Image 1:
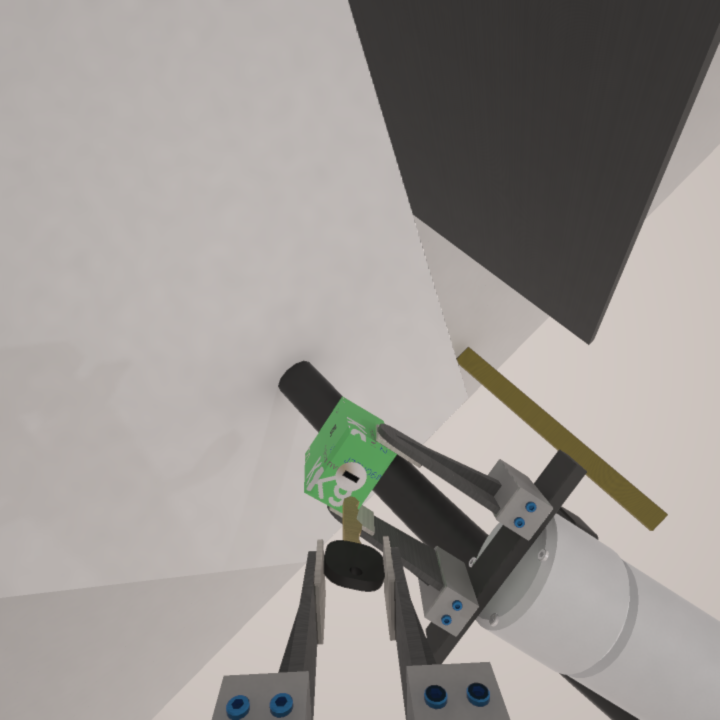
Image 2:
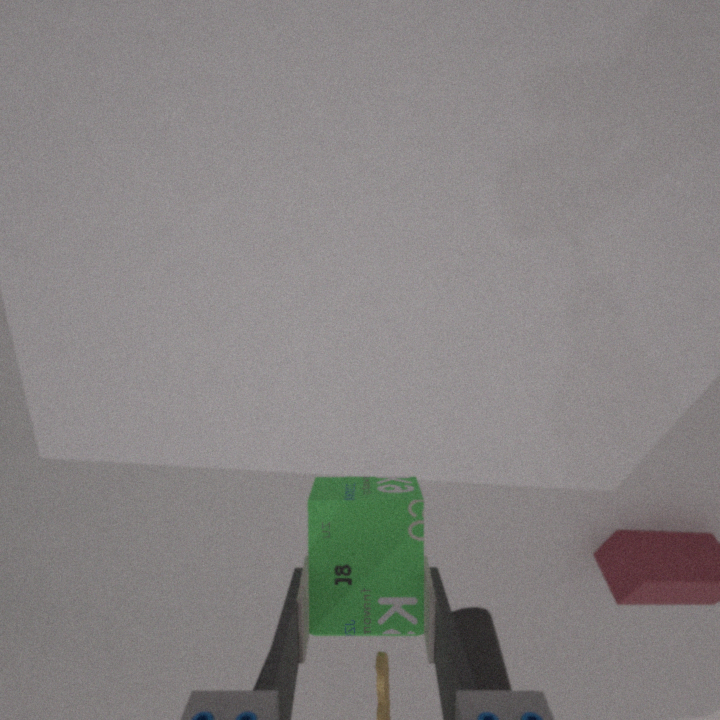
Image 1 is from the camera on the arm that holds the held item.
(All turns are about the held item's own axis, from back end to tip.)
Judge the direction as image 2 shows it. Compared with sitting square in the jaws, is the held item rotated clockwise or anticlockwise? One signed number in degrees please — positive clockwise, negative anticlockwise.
-16

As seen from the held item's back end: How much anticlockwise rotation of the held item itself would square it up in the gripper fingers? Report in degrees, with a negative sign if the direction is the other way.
16

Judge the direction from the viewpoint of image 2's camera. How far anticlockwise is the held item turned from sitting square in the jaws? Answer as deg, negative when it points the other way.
16

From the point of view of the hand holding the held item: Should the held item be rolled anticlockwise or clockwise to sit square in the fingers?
Anticlockwise
